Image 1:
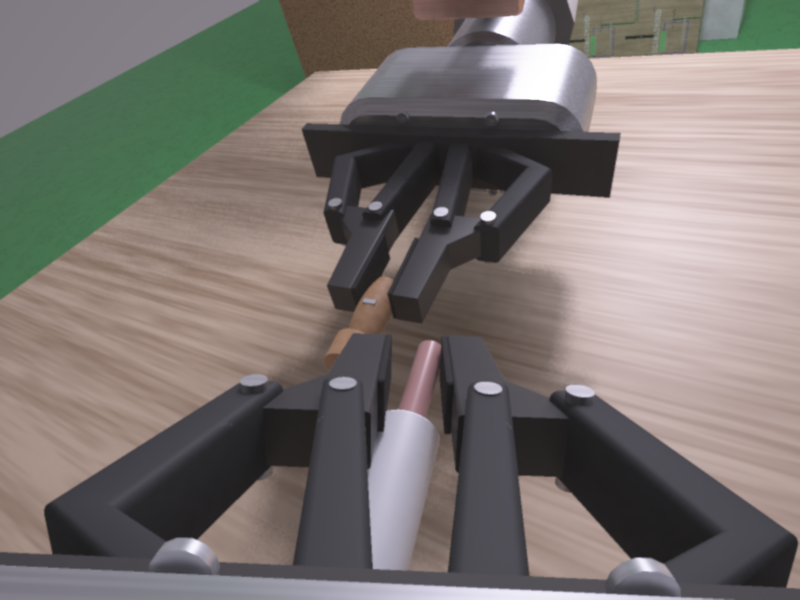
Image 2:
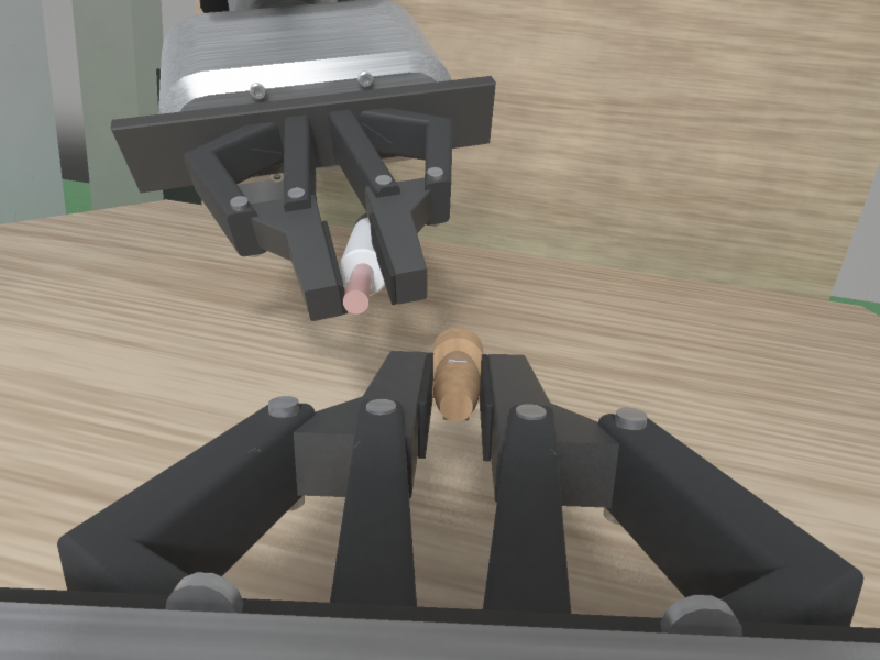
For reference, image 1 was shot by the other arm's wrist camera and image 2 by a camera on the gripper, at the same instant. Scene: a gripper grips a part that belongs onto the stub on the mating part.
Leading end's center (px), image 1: x=345, y=369
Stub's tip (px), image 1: x=431, y=349
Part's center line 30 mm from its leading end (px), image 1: x=384, y=290
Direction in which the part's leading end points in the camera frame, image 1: [-0.33, 0.72, -0.61]
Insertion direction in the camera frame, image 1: [-0.26, 0.66, -0.71]
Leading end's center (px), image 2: x=457, y=350
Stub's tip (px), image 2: x=355, y=302
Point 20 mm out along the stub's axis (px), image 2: x=347, y=335
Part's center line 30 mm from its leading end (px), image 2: x=456, y=400
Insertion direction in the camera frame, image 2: [-0.05, -0.40, 0.92]
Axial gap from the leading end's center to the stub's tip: 1.0 mm
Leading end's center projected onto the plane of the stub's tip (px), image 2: x=457, y=349
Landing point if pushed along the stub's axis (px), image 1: x=343, y=371

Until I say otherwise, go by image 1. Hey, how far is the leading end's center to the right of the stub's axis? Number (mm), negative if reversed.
-18.6

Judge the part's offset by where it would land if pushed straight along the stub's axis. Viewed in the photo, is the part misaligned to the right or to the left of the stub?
Left

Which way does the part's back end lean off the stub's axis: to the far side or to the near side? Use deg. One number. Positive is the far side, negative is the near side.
-7.4

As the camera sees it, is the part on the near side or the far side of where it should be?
the far side
